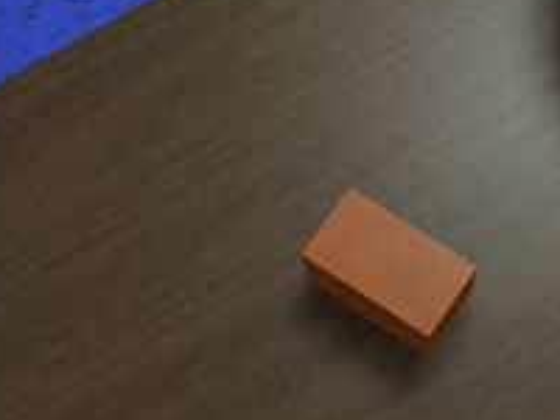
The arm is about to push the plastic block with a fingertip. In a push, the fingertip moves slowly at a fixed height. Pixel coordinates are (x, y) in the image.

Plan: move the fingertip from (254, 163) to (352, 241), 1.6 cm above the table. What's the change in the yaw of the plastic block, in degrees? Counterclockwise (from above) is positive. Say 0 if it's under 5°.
0
